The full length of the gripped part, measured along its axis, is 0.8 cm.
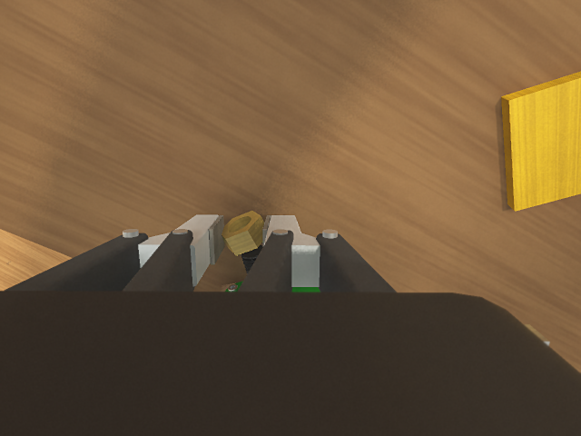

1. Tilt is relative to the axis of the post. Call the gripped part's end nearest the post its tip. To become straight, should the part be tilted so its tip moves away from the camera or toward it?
It should be tilted so its tip moves away from the camera.

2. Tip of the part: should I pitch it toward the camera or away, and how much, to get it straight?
Away, 5°

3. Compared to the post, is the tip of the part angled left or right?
Right.

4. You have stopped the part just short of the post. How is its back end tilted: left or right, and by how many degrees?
Left, 12°
